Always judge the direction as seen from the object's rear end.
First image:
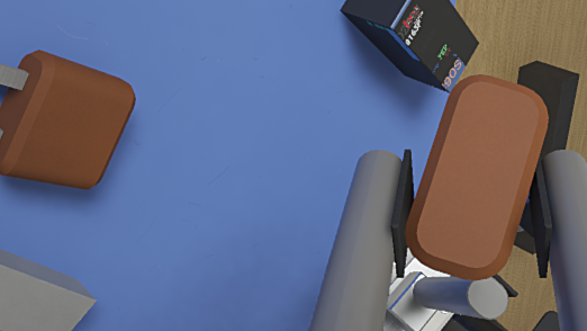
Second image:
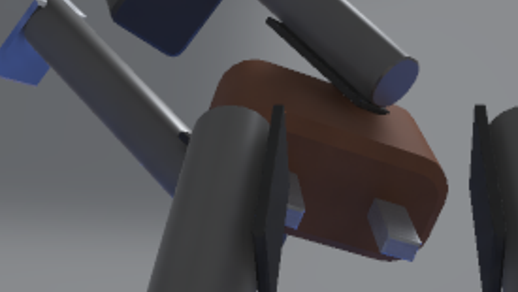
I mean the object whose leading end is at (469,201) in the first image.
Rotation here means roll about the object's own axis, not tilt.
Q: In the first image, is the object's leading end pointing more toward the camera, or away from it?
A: away

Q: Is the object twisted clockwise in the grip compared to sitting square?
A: yes
